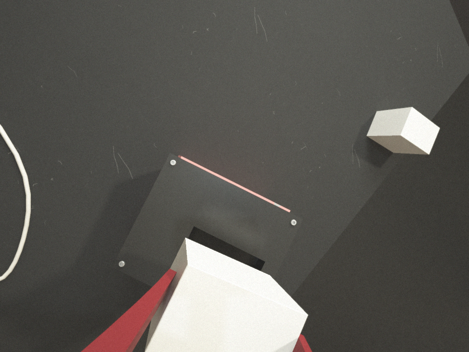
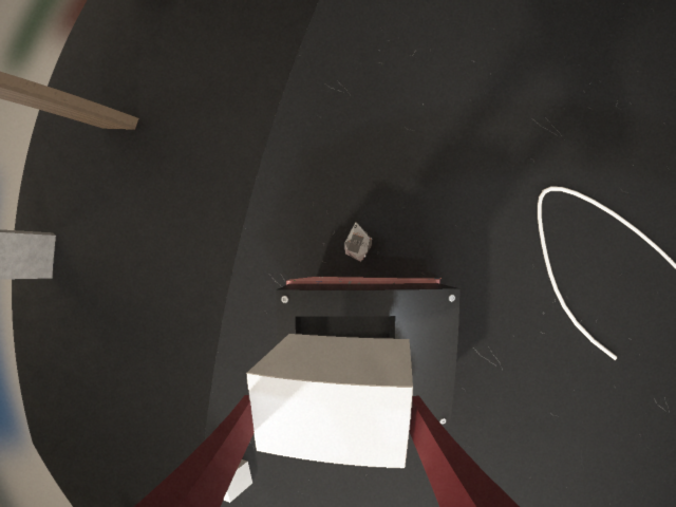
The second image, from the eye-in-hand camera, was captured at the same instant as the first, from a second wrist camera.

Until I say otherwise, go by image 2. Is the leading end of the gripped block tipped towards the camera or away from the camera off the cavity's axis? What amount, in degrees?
4° towards
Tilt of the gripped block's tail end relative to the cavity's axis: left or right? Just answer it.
left
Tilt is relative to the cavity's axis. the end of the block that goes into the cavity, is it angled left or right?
right
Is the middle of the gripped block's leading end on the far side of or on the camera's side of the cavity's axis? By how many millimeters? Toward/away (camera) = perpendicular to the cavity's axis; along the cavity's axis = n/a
2 mm to the far side
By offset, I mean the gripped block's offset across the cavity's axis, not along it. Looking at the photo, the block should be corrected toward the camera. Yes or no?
Yes
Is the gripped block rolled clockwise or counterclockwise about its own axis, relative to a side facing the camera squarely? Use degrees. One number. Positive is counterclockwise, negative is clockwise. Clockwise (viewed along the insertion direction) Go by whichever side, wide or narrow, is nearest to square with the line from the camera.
18
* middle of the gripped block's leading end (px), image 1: (215, 285)
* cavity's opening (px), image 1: (218, 266)
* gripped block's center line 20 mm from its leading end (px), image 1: (221, 300)
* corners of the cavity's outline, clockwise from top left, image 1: (193, 226), (265, 261), (242, 307), (170, 272)
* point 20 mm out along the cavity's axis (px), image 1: (216, 277)
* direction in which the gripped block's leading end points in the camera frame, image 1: [-0.21, 0.02, 0.98]
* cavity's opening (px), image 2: (345, 347)
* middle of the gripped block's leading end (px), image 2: (347, 371)
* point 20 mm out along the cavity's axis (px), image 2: (345, 357)
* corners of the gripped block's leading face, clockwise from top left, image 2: (289, 333), (409, 338), (404, 405), (293, 396)
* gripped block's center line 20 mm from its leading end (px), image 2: (340, 389)
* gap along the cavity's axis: 38 mm
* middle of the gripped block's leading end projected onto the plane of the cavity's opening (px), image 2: (346, 350)
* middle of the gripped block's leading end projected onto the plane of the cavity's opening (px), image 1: (218, 264)
